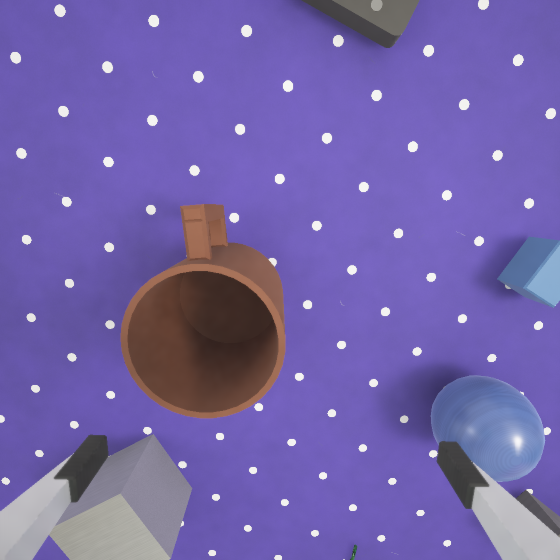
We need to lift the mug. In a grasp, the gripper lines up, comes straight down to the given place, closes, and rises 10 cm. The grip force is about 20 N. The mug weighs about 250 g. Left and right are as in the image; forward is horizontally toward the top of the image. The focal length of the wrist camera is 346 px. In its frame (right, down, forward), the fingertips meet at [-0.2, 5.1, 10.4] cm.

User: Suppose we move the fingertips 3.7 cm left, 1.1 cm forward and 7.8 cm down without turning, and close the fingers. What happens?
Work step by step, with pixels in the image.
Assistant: Open fingertips: [106, 323] and [299, 327]
Their height above the table: 9.1 cm
Way in: clear.
The fingers overlap it by 0.6 cm from their tips.
Width at the pads: 8.0 cm
Once gripped, the pads press on it about 10° from head-on.
Weight: about 250 g
Center of mass: [220, 302], 1.3 cm horizontally from the middle of where it's gripped
The pads can hold that.
Answer: It's held firmly, and lifts cleanly.

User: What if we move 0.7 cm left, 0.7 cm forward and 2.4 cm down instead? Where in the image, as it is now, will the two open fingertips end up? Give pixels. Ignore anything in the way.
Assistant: [117, 382] and [389, 387]
